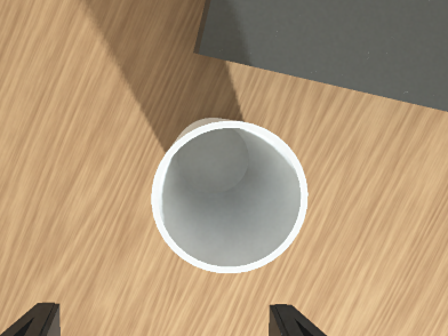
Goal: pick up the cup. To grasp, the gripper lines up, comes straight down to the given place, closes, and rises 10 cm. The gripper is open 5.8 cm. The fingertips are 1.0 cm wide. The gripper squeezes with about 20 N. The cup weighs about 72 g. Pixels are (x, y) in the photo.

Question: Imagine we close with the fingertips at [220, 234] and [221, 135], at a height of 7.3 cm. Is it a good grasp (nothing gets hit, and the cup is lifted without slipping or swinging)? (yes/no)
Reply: no
